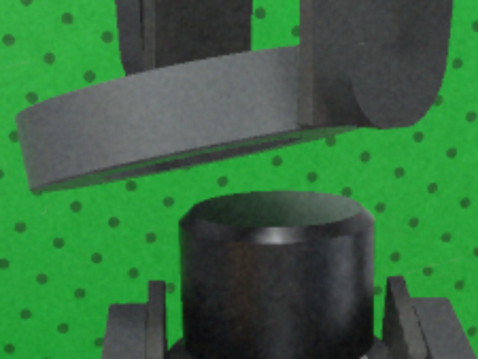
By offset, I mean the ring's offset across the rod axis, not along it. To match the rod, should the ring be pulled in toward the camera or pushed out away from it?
Pulled in
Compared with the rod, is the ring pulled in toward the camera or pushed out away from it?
Pushed out
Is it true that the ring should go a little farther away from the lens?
No
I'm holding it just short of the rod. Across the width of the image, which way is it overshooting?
To the left.
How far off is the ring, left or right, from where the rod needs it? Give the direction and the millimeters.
7.8 mm left
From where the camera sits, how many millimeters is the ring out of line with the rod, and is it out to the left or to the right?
7.8 mm, to the left
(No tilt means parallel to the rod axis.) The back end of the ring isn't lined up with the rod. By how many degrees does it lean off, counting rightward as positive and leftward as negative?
-10.0°
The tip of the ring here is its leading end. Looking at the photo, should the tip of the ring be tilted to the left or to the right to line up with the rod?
To the left.
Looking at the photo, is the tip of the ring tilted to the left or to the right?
To the right.
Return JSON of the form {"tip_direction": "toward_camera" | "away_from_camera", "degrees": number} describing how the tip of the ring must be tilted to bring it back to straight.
{"tip_direction": "away_from_camera", "degrees": 11.8}
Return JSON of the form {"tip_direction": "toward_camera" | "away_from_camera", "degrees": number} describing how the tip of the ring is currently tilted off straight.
{"tip_direction": "toward_camera", "degrees": 11.8}
